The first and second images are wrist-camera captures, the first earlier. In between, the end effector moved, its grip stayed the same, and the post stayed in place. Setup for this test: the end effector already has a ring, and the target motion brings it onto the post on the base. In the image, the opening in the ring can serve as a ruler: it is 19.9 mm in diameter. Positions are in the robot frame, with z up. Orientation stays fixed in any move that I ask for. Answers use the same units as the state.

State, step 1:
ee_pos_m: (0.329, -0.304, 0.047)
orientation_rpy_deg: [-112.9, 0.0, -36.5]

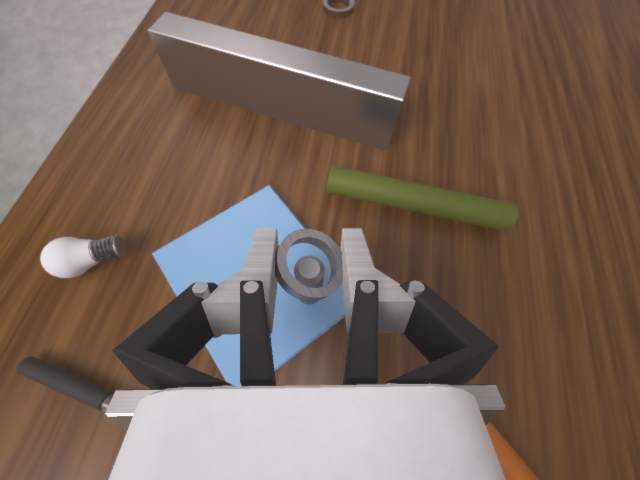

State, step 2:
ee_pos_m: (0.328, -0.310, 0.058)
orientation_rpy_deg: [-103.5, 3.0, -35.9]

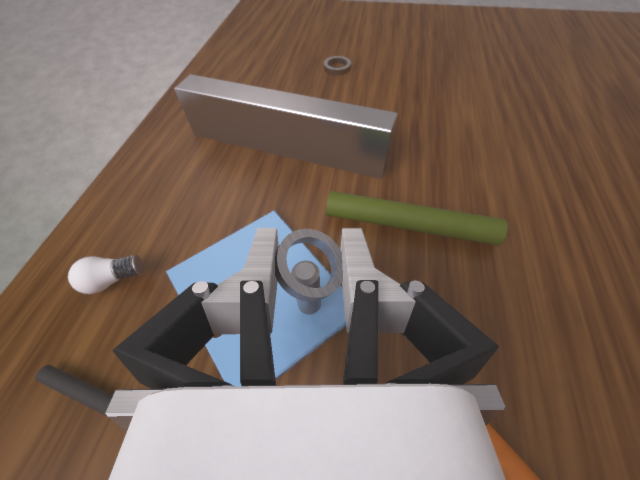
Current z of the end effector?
0.058
